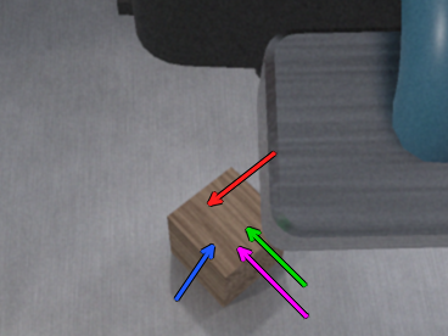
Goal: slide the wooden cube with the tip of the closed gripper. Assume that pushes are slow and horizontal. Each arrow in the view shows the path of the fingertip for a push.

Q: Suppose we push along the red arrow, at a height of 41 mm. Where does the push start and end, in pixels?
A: From (273, 153) to (210, 203)

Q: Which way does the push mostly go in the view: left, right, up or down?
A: left

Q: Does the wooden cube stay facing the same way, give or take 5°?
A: No.
